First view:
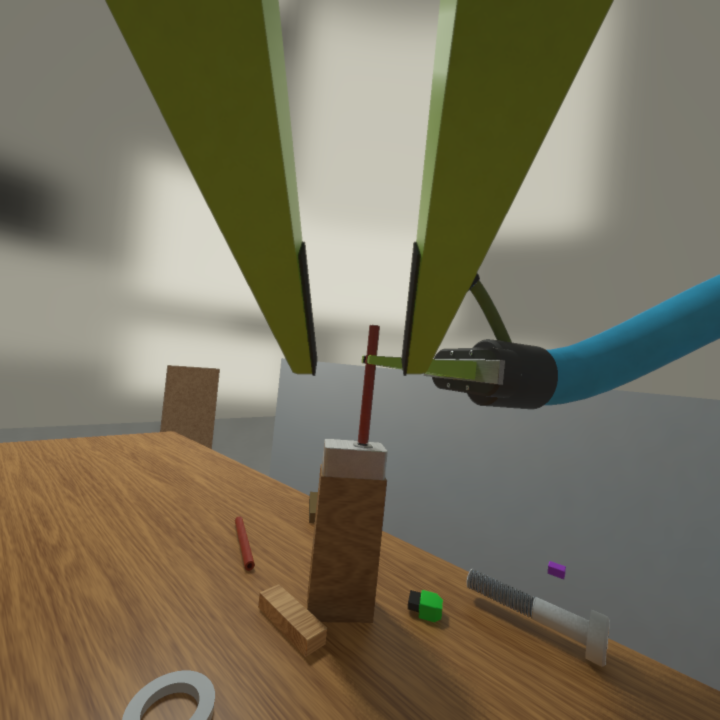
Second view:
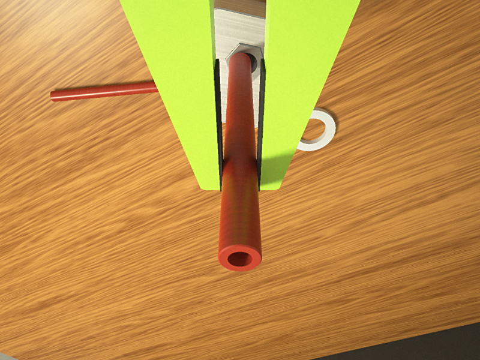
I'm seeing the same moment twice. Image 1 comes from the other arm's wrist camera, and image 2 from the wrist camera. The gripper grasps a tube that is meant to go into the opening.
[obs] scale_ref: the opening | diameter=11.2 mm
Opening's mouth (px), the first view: [362, 444]
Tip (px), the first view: [362, 442]
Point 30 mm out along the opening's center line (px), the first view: [366, 413]
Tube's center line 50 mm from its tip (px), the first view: [368, 391]
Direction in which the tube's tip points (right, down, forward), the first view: [-0.10, 0.99, -0.01]
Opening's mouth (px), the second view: [245, 64]
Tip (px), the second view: [239, 63]
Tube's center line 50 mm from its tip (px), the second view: [239, 117]
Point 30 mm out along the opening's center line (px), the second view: [246, 93]
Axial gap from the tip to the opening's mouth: 1 mm
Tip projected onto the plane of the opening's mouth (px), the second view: [239, 62]
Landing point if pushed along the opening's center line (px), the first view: [362, 443]
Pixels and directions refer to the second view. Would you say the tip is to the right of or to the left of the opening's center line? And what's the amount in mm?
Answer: Left, 3 mm
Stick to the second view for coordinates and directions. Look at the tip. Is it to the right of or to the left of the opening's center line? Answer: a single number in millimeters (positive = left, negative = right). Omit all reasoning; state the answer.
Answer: 3
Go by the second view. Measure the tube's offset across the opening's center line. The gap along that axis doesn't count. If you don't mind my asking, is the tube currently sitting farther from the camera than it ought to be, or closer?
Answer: closer
